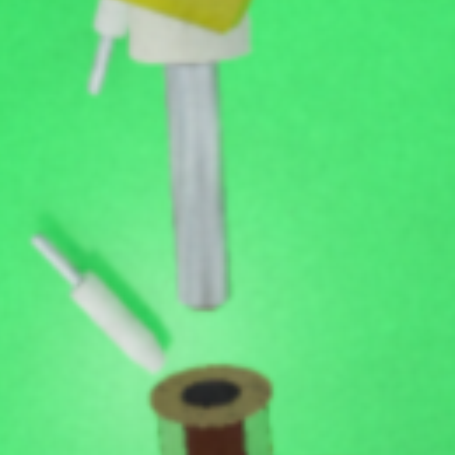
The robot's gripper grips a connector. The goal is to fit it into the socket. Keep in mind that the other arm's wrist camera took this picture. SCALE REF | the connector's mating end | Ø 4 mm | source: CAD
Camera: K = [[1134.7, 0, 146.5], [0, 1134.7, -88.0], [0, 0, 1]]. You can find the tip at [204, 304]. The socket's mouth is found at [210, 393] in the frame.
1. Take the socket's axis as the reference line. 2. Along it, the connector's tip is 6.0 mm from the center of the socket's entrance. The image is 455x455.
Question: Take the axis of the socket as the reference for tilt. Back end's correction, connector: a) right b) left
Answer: b
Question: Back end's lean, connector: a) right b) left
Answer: a
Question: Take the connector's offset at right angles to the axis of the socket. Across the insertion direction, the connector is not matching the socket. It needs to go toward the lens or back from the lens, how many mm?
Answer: Toward the lens, 1.1 mm.
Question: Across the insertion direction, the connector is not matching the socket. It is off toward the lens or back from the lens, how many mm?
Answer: Back from the lens, 1.1 mm.
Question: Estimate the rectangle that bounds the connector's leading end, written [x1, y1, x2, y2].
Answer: [185, 296, 224, 312]
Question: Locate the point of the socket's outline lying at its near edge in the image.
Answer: [212, 409]
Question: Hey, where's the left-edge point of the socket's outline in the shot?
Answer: [179, 396]
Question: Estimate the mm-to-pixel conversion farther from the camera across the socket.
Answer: 6.8
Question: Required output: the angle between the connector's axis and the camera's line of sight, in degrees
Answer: 68 degrees
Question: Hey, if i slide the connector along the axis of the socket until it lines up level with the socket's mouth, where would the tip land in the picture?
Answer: [212, 386]
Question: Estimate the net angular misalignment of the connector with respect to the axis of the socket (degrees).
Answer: 2 degrees
